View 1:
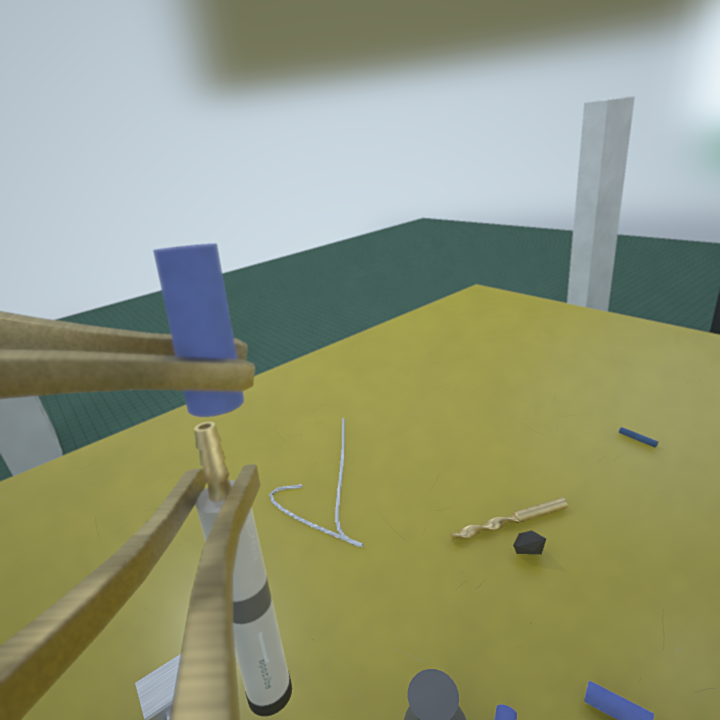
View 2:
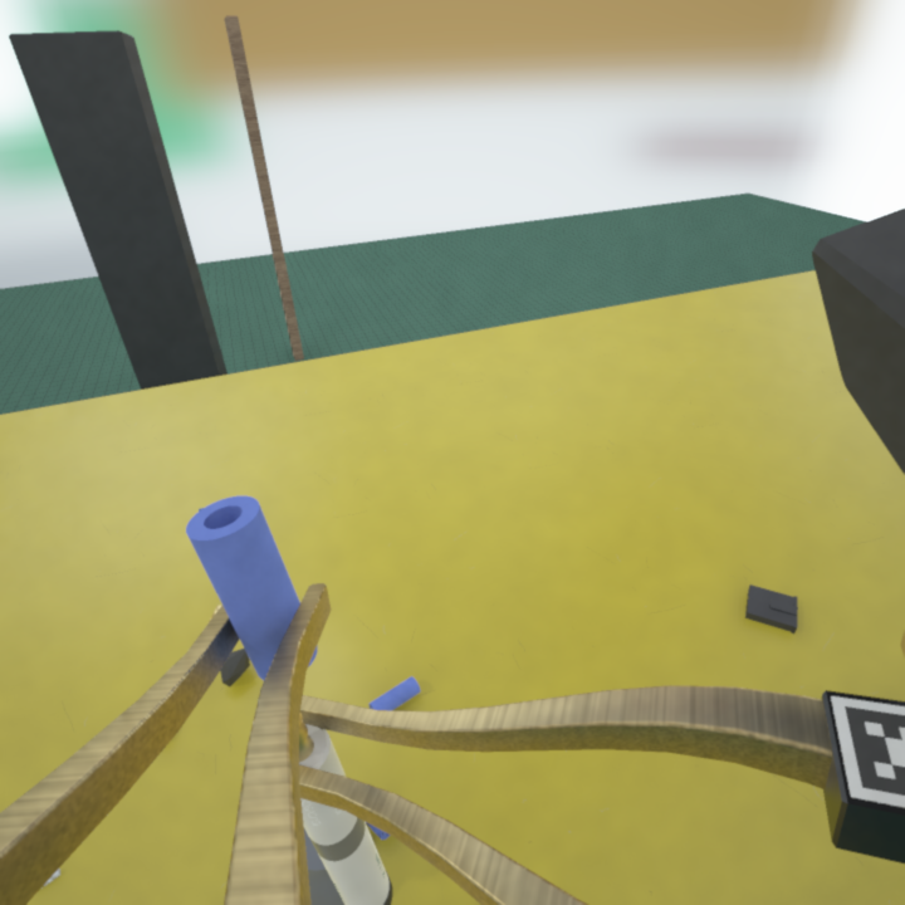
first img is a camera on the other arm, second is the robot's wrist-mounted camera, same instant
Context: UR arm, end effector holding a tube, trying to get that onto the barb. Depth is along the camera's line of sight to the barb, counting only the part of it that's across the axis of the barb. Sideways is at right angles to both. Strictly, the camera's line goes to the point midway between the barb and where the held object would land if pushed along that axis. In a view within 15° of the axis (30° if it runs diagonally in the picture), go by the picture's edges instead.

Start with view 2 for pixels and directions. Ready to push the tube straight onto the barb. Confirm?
Not yet. Swing the tube's rear end 3° towards the camera, pivoting on its leading end. Shift the tube 4.1 mm left and 1.2 mm towards the camera. Then slide it straight on.
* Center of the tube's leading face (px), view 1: (216, 406)
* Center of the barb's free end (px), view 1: (204, 426)
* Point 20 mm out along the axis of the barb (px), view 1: (180, 328)
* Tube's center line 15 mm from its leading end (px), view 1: (201, 328)
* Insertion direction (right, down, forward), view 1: [0.11, 0.93, 0.34]
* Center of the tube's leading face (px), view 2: (287, 657)
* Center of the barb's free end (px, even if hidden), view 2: (274, 694)
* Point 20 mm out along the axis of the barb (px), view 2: (234, 609)
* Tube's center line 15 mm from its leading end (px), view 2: (257, 591)
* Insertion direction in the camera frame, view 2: [0.14, 0.84, 0.52]
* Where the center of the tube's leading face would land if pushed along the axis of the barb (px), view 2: (295, 676)
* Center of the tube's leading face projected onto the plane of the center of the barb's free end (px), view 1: (221, 428)
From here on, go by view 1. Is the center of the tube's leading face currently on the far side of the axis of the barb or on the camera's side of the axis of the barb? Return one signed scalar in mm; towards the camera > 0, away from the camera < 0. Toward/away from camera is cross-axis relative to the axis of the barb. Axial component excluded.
3.0
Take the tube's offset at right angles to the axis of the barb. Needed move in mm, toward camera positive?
-3.0 mm
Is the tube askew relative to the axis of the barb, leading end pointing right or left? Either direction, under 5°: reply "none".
none
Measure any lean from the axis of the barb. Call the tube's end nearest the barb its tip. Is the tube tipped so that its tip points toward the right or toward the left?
Its tip points toward the left.
